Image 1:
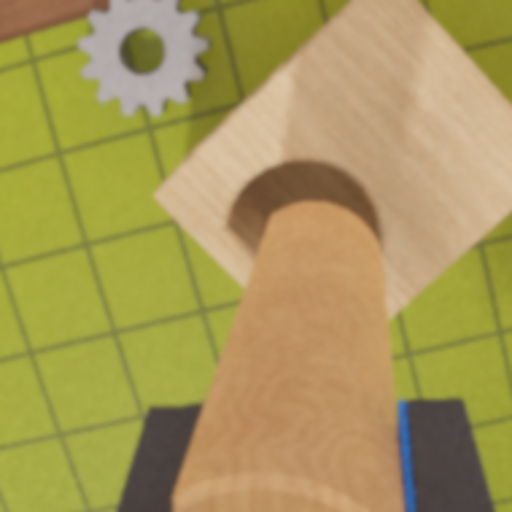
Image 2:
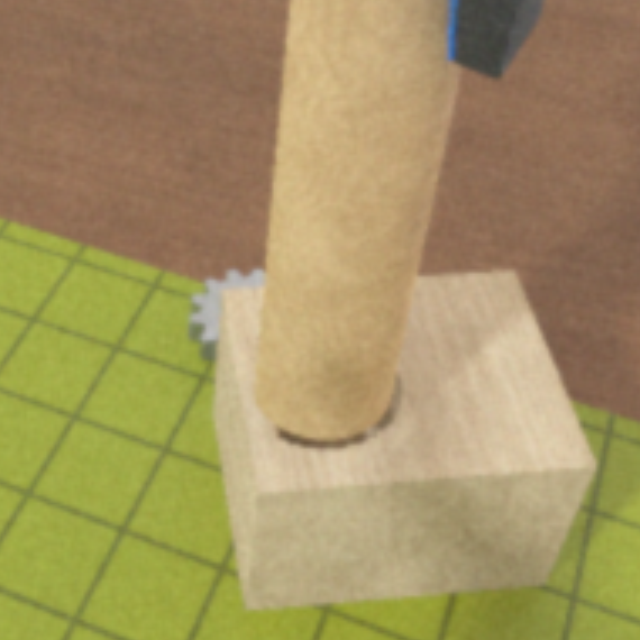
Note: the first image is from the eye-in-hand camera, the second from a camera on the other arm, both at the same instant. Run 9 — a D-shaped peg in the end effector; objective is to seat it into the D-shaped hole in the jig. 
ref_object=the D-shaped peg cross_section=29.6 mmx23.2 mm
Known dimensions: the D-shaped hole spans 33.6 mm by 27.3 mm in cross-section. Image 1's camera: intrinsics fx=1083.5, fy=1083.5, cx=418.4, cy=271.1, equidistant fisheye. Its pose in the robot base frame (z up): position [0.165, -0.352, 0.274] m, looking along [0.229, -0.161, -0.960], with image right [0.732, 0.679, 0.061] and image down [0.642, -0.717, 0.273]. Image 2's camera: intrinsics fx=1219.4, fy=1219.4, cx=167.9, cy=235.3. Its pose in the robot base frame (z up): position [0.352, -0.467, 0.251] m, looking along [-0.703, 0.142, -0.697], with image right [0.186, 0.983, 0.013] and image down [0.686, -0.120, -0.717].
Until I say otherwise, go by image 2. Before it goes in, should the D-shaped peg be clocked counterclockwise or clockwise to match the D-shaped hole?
counterclockwise
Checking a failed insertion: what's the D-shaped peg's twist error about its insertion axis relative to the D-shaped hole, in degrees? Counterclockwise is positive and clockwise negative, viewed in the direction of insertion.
-41.7°
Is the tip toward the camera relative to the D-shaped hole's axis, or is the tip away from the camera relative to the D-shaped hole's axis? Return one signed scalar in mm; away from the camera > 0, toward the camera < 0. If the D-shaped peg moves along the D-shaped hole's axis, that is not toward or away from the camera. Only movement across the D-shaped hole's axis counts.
-6.0
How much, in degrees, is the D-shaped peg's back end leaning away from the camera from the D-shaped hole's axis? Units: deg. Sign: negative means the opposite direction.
+0.5
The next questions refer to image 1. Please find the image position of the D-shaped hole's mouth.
[302, 237]
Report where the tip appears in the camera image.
[314, 268]
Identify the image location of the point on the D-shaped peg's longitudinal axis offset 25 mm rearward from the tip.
[308, 303]
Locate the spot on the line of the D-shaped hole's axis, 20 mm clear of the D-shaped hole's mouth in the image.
[298, 261]
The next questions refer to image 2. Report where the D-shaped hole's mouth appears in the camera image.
[318, 382]
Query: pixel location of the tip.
[318, 385]
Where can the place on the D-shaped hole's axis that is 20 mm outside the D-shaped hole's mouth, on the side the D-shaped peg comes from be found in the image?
[328, 320]
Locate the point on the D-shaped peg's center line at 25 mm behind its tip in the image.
[331, 302]
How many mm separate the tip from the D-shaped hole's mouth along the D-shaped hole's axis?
6.2 mm
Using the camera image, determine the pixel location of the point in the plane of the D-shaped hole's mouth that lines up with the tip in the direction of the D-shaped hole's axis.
[316, 403]
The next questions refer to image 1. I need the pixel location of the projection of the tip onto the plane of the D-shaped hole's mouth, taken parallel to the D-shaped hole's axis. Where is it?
[314, 261]
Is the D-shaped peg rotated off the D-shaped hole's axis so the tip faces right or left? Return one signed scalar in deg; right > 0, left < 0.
+0.5
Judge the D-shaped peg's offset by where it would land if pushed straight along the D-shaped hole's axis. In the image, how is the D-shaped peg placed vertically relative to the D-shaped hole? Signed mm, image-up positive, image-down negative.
-5.4 mm
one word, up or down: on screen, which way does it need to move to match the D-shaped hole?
up
